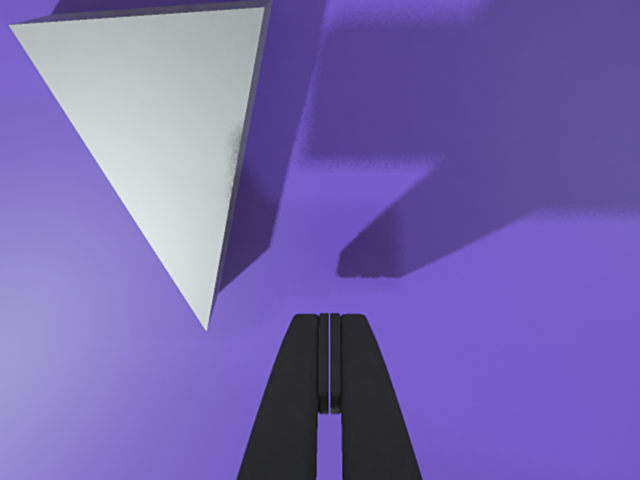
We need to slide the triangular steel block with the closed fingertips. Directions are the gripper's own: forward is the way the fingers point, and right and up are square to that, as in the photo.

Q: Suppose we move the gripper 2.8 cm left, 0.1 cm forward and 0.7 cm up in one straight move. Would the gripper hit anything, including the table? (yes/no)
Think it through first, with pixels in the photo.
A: Path of the gripper's tip: (329, 322) to (197, 295)
Height above the table: 1.0 cm to 1.0 cm
After 1.8 cm, a finger hits the triangular steel block at (208, 311).
Answer: yes

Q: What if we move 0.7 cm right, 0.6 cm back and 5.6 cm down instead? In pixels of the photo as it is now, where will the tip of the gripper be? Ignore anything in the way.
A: (354, 475)

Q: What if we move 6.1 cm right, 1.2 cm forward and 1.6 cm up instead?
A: (609, 231)

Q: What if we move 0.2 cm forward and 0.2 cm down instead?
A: (329, 323)
